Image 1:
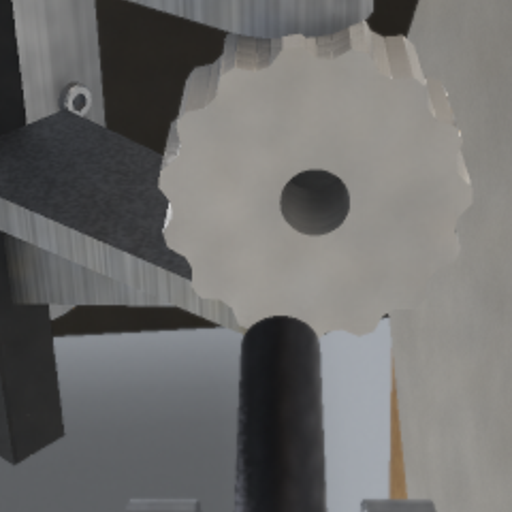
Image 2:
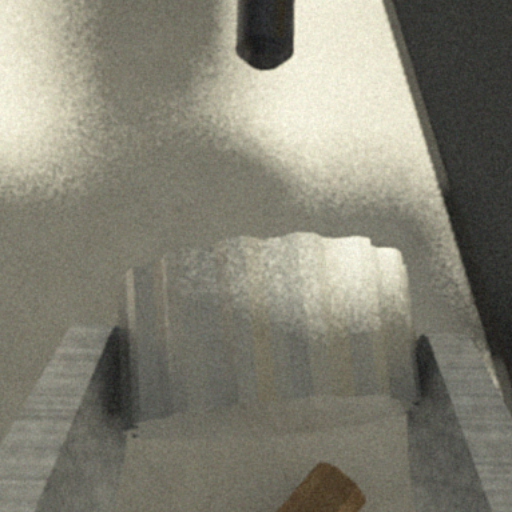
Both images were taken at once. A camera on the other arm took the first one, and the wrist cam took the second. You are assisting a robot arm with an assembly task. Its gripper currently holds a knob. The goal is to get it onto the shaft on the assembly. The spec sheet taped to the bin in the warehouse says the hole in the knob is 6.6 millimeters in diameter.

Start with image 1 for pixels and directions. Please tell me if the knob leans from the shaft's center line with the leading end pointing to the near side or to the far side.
Near side
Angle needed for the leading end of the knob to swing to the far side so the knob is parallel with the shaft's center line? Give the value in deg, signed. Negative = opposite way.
7
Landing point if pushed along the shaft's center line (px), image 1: (321, 343)
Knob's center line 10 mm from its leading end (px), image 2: (270, 378)
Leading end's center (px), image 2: (261, 282)
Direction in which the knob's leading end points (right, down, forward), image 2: [-0.09, -0.95, 0.28]
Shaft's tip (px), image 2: (264, 62)
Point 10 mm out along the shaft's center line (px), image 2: (261, 147)
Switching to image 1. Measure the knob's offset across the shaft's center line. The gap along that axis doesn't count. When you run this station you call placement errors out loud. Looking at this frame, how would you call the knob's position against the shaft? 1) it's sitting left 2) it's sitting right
2
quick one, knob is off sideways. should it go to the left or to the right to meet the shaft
to the left
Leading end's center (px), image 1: (315, 202)
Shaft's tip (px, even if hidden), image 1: (280, 339)
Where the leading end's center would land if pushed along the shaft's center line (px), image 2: (267, 77)
